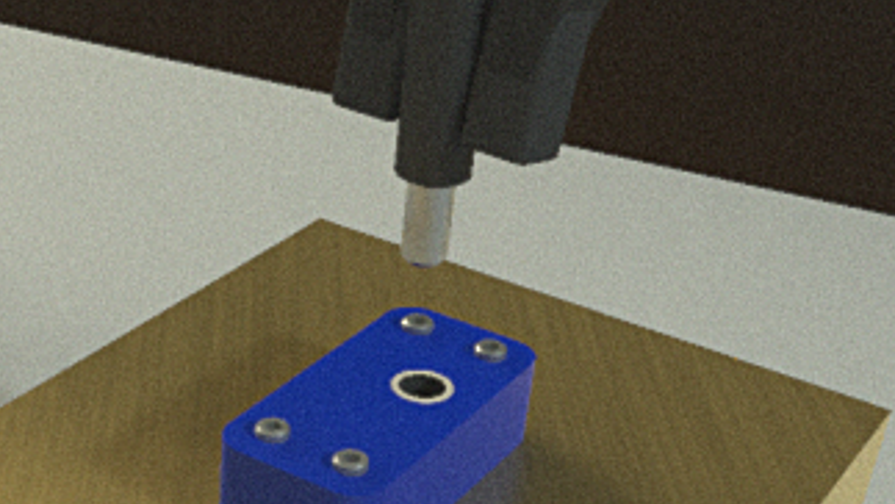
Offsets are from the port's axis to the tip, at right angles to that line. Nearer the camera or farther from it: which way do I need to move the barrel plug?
Farther from it.
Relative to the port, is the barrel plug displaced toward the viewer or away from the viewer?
Toward the viewer
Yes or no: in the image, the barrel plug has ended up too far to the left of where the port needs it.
Yes
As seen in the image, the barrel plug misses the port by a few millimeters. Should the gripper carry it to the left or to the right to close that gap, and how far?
To the right, 1.6 mm
